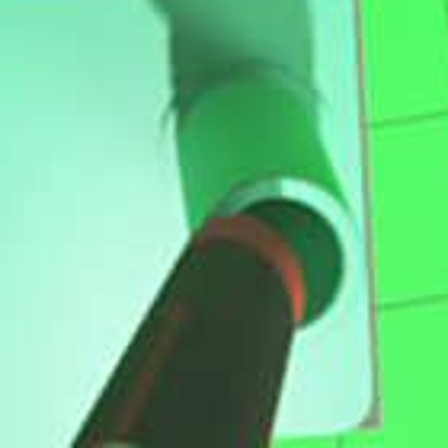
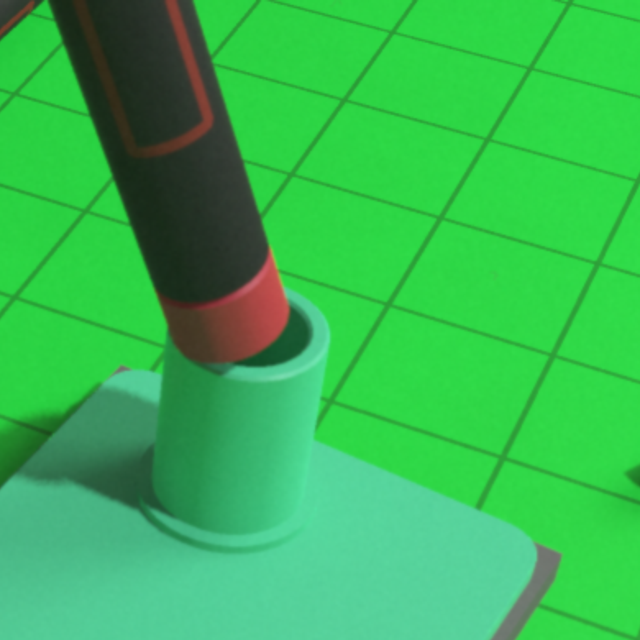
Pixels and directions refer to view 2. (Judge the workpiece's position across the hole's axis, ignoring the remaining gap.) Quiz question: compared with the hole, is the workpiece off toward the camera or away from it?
Toward it
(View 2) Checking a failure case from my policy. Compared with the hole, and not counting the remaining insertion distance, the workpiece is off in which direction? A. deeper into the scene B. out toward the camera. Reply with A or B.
B
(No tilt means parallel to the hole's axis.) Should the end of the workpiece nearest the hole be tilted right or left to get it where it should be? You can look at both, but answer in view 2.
left
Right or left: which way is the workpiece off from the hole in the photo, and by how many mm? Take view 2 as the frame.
Left, 2.0 mm
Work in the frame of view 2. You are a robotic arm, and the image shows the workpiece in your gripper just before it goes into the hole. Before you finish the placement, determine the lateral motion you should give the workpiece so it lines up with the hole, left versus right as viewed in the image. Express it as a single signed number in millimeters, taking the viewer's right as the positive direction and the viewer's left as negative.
+2.0 mm
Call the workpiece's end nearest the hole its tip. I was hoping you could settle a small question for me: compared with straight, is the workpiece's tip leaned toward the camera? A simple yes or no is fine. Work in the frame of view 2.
No
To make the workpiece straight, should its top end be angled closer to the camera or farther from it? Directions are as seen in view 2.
It should be angled farther from the camera.
